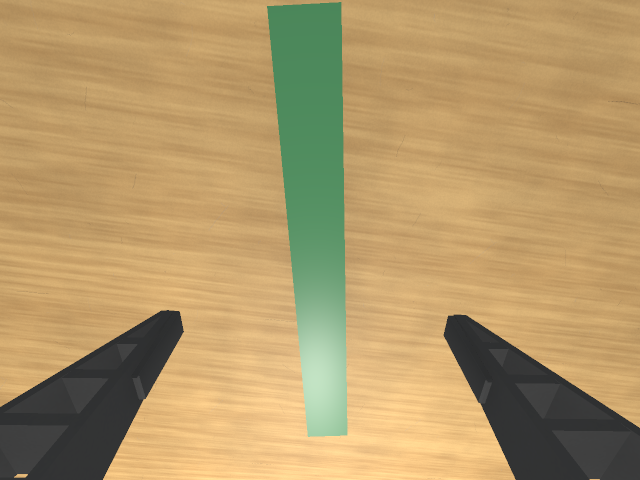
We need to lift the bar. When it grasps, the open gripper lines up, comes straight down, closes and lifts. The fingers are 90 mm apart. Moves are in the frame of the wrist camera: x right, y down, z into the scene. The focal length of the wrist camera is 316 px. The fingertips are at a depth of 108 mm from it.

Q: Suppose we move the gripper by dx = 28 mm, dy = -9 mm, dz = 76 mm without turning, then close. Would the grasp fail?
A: No

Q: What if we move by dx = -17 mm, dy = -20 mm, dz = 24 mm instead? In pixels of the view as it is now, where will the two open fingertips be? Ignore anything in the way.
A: (166, 258) and (382, 262)

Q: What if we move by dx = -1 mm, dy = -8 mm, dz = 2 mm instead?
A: (182, 297) and (440, 301)

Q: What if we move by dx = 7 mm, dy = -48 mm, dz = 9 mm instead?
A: (212, 184) and (454, 189)

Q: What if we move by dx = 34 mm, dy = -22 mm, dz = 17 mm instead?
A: (286, 253) and (512, 257)

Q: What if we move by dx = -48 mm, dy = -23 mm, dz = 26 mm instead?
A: (96, 251) and (308, 255)

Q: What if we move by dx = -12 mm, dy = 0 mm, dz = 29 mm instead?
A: (183, 303) and (390, 306)

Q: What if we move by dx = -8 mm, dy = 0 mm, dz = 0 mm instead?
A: (157, 321) and (420, 324)

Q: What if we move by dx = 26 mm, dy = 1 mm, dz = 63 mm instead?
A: (281, 292) and (446, 295)
